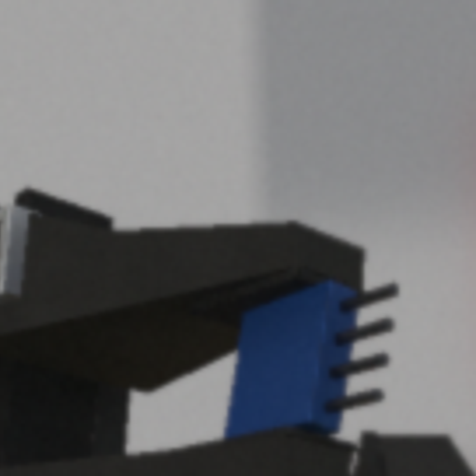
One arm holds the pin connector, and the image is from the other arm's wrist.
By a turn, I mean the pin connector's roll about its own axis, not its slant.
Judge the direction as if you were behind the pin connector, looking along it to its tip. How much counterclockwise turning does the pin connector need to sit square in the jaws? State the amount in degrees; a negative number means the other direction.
-6
